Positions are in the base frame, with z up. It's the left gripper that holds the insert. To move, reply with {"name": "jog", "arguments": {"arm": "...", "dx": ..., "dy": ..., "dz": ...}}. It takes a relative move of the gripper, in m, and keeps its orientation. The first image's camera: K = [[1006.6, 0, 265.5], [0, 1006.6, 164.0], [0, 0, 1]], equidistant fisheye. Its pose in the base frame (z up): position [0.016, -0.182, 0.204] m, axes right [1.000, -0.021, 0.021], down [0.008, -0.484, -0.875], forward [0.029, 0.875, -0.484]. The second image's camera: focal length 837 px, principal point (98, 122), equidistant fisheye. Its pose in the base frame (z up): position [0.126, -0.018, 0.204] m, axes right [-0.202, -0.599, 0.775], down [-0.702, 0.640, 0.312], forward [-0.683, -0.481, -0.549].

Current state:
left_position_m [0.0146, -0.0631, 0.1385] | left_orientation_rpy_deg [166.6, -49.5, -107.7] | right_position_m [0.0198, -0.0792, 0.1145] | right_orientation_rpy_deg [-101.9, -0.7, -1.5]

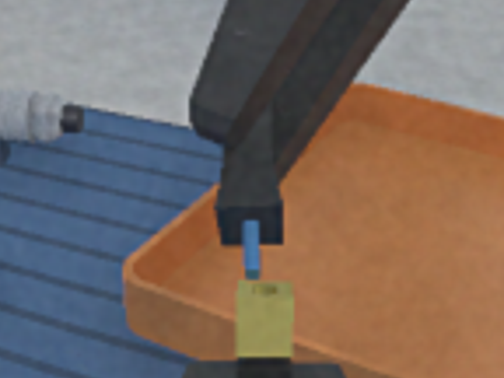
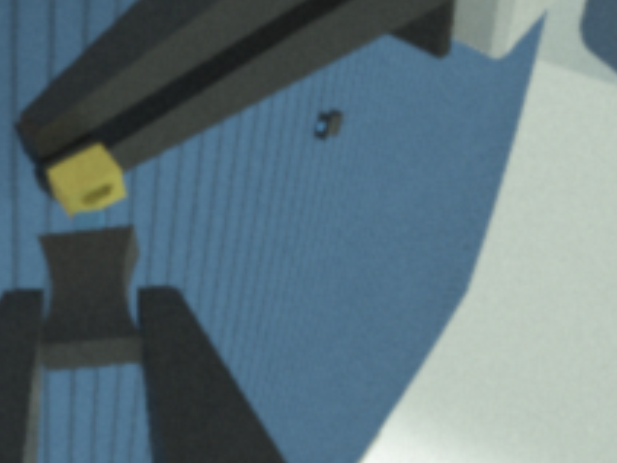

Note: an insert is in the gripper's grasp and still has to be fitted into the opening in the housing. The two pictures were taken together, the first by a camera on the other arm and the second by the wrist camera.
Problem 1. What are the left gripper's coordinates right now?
[0.0146, -0.0631, 0.1385]

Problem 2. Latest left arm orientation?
[166.6, -49.5, -107.7]
